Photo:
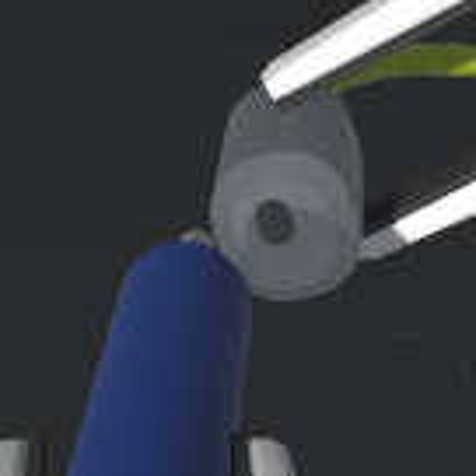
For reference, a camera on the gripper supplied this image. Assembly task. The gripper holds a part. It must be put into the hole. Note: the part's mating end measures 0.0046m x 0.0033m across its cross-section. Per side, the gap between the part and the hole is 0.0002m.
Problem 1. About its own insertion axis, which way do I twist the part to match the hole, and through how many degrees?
Counterclockwise, through 19.1 degrees.
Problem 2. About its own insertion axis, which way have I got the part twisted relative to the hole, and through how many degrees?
Clockwise, through 19.1 degrees.
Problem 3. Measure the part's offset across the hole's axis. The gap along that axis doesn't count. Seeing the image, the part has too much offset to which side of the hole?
The left
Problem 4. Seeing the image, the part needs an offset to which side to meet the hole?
The right
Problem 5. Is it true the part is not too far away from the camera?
Yes
